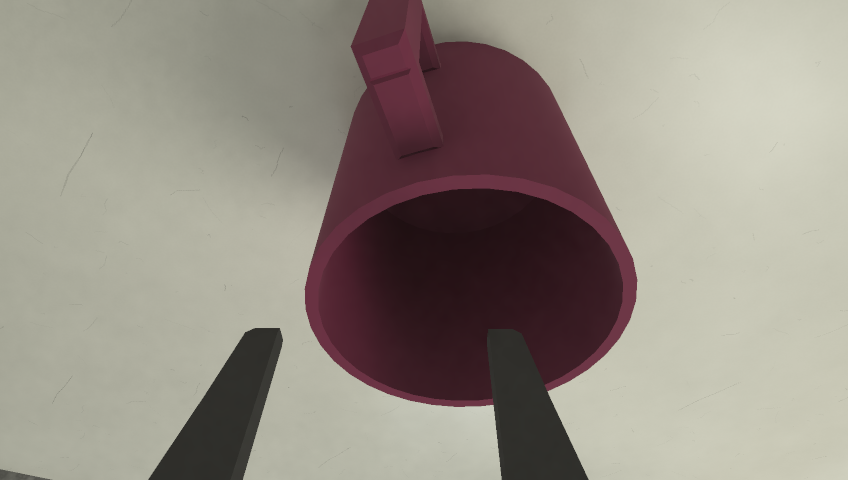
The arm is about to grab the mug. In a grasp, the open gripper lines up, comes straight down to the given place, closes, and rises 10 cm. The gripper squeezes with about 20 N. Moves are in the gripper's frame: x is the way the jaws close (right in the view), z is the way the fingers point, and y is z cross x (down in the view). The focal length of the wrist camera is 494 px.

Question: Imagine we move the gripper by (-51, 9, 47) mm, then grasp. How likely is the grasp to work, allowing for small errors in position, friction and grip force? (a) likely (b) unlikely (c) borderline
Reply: b

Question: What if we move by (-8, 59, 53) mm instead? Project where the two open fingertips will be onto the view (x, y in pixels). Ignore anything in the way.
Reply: (324, 328) and (442, 329)

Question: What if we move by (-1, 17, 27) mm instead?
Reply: (312, 300) and (471, 301)

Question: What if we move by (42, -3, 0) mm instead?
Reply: (476, 324) and (689, 325)

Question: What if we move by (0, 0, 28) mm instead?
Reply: (306, 251) and (478, 251)

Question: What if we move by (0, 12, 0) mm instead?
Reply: (290, 366) and (483, 367)

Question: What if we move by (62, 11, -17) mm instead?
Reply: (572, 437) and (795, 439)

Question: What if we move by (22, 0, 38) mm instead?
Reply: (394, 229) and (557, 230)
